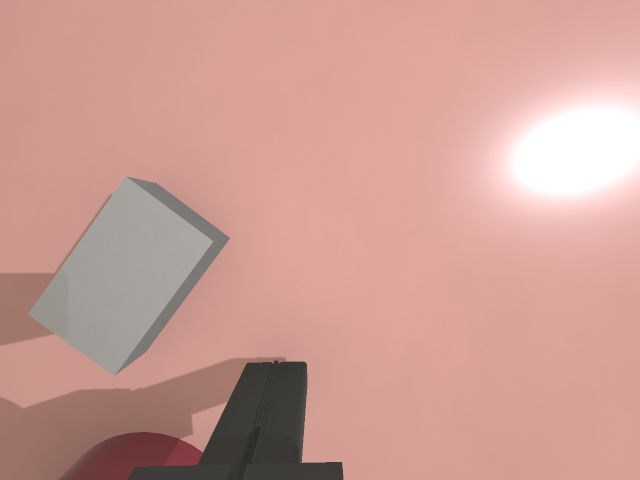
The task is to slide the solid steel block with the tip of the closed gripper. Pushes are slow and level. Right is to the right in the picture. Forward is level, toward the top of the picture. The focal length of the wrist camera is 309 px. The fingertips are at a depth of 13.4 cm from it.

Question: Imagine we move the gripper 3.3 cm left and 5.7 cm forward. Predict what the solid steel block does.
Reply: It slides, and turns counterclockwise by about 30° (seen from above).

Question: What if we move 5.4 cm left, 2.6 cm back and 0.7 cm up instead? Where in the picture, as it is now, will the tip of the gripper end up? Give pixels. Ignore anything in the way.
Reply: [146, 442]

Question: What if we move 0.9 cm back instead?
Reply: [276, 392]
